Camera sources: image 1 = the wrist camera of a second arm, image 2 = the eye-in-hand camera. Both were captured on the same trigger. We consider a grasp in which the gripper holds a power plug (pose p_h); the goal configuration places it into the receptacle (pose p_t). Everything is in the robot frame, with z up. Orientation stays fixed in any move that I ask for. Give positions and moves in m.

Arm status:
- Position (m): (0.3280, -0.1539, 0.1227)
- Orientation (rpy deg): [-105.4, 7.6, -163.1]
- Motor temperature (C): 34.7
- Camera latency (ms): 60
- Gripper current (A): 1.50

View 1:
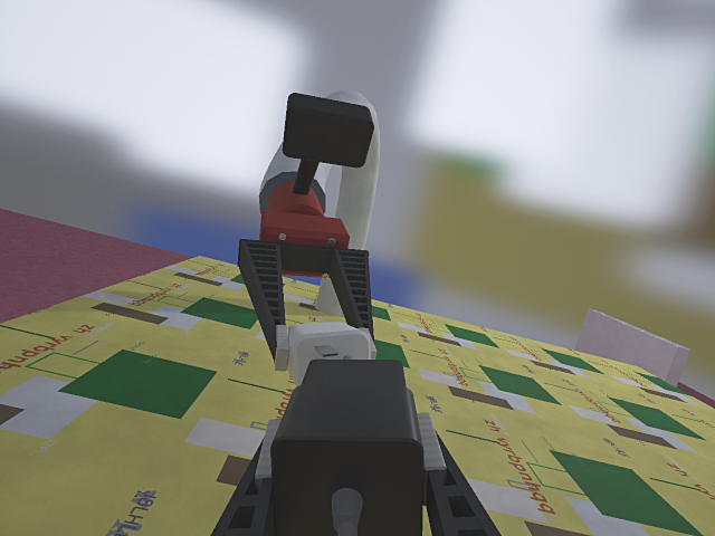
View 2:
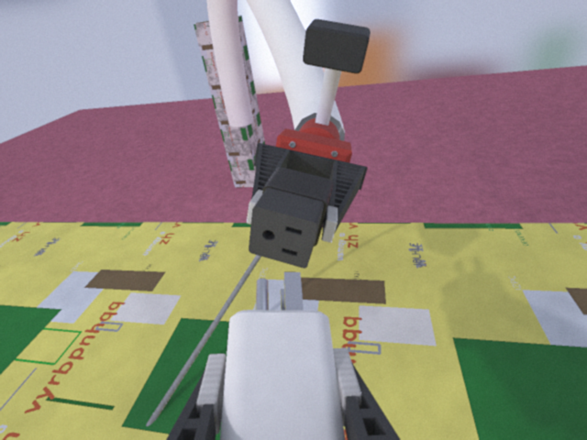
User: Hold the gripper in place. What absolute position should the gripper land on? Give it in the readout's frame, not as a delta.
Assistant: (0.3280, -0.1539, 0.1227)
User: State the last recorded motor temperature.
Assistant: 34.7 C
